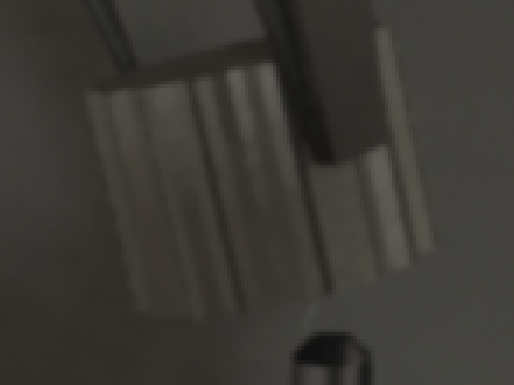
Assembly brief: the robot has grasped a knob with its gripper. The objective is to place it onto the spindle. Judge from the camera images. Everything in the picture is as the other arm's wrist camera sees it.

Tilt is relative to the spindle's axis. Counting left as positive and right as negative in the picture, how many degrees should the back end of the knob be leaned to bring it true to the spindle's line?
-11°
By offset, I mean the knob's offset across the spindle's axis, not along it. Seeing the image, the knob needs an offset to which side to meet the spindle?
The right
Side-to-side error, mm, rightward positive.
-3 mm
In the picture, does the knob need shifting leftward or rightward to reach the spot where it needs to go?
It needs shifting rightward.
